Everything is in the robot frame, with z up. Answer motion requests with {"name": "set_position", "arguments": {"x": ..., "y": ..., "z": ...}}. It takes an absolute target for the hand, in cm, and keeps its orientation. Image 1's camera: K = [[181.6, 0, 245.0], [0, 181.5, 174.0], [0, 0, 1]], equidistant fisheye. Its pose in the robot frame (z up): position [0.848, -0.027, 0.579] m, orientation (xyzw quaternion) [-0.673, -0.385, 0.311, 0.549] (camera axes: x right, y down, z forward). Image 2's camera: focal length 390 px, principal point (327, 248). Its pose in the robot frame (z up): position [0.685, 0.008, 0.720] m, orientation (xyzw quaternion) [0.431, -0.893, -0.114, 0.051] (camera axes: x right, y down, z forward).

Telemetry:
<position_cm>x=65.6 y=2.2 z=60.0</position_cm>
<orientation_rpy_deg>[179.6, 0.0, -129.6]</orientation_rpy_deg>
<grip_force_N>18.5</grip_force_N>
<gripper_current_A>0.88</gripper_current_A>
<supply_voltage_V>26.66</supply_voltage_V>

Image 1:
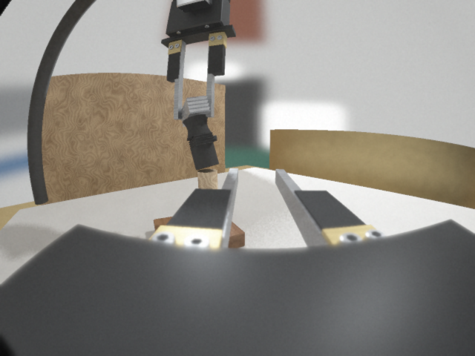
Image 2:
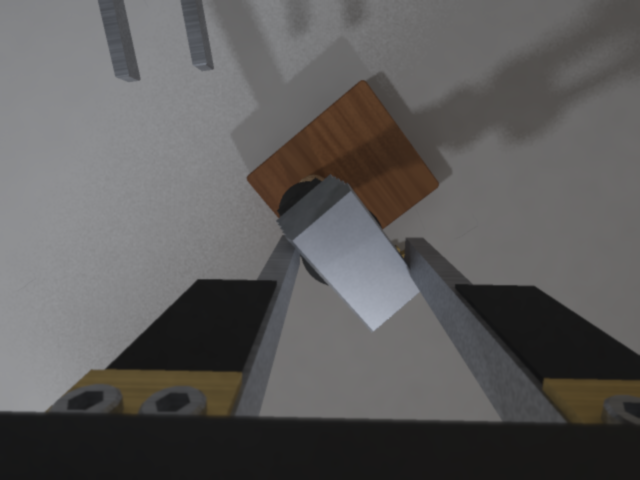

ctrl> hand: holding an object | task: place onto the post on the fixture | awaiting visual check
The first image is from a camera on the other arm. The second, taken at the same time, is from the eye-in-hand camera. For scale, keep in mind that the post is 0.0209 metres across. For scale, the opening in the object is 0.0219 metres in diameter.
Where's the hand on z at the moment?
60.0
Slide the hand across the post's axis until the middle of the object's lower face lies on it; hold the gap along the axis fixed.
{"name": "set_position", "arguments": {"x": 65.6, "y": 2.2, "z": 60.0}}
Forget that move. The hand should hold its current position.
{"name": "set_position", "arguments": {"x": 65.6, "y": 2.2, "z": 60.0}}
